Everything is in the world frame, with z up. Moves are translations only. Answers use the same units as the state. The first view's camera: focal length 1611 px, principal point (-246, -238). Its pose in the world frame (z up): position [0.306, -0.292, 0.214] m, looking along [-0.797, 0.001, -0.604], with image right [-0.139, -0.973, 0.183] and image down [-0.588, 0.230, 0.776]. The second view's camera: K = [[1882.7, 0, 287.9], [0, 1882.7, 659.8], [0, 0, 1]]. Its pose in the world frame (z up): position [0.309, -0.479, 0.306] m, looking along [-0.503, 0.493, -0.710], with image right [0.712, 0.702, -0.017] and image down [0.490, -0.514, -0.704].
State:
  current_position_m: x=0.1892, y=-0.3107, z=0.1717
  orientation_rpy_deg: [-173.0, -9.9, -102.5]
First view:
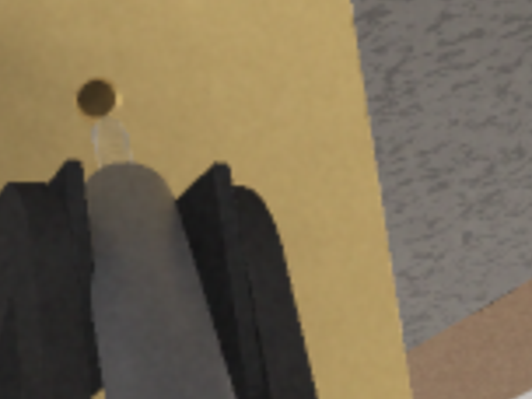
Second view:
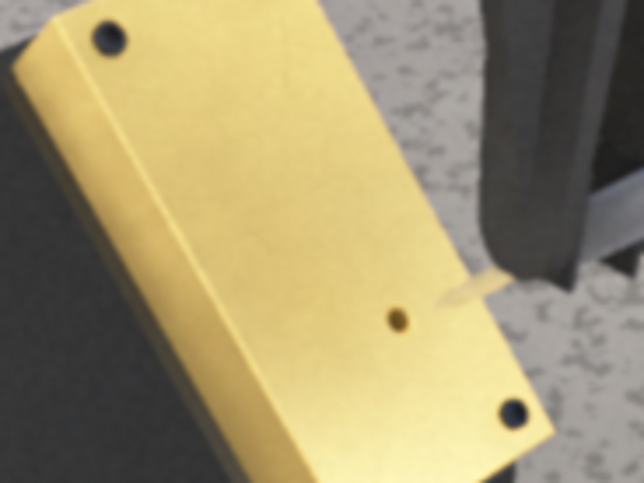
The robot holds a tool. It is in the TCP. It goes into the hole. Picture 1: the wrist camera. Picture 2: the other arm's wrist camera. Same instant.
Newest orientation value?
[-173.0, -9.9, -102.5]
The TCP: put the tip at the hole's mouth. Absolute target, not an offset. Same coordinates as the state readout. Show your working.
Now at x=0.1892, y=-0.3107, z=0.1717
Move by x=-0.0050, y=-0.0007, z=-0.0037
x: 0.1892 - 0.0050 = 0.1842
y: -0.3107 - 0.0007 = -0.3114
z: 0.1717 - 0.0037 = 0.1680
Answer: x=0.1842, y=-0.3114, z=0.1680
